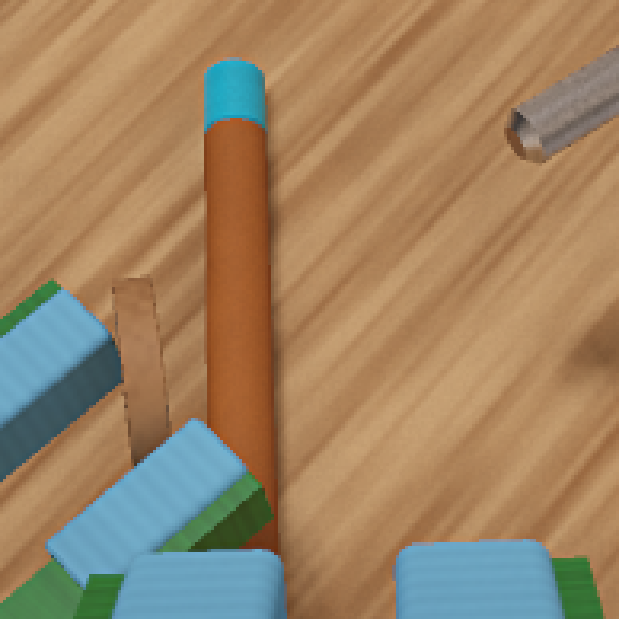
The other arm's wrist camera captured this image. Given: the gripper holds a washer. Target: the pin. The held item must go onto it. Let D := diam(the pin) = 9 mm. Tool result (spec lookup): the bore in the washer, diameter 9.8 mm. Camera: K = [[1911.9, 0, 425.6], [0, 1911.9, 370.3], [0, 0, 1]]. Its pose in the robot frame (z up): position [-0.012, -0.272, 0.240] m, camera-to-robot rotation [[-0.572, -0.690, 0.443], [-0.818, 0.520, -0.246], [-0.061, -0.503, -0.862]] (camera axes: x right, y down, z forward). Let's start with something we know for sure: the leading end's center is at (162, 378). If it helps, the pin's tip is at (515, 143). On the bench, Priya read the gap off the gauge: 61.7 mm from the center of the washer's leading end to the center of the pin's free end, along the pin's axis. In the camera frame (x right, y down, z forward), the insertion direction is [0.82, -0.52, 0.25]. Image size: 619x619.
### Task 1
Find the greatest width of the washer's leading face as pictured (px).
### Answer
206 px

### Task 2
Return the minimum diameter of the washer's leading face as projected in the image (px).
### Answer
6 px

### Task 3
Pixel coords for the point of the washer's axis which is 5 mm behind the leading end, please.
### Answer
(124, 382)

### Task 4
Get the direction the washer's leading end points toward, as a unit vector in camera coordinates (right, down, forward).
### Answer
[0.98, -0.11, 0.17]

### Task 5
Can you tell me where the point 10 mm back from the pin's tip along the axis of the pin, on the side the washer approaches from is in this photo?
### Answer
(458, 177)

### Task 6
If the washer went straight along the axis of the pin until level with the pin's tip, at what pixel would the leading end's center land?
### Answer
(532, 152)

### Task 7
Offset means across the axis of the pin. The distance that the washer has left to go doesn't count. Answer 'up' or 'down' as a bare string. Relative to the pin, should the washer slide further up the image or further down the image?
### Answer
up

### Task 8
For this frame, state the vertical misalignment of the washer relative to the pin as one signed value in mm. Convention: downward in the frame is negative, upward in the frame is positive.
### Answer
-2.3 mm

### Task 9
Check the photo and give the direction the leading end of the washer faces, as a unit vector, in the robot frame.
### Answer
[-0.41, -0.90, -0.15]

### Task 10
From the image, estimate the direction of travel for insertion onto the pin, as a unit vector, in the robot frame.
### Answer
[0.00, -1.00, 0.00]

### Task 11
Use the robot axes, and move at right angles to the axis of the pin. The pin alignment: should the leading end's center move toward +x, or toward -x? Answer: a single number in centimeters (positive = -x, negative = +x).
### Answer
-0.42

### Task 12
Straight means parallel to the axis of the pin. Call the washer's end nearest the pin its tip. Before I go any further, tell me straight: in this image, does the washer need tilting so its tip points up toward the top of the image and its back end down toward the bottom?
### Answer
Yes

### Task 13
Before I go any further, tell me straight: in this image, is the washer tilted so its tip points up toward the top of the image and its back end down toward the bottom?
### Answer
No

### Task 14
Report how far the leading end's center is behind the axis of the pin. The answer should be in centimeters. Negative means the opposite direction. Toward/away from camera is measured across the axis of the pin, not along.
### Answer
-0.42

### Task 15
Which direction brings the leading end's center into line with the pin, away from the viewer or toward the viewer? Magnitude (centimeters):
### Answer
Away, 0.42 cm

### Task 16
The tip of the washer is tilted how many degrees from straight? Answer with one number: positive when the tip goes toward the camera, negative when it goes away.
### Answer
+6°

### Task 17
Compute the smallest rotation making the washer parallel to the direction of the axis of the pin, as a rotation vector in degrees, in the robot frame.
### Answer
[-9, 0, 24]

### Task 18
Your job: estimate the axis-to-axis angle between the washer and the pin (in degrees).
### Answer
26°
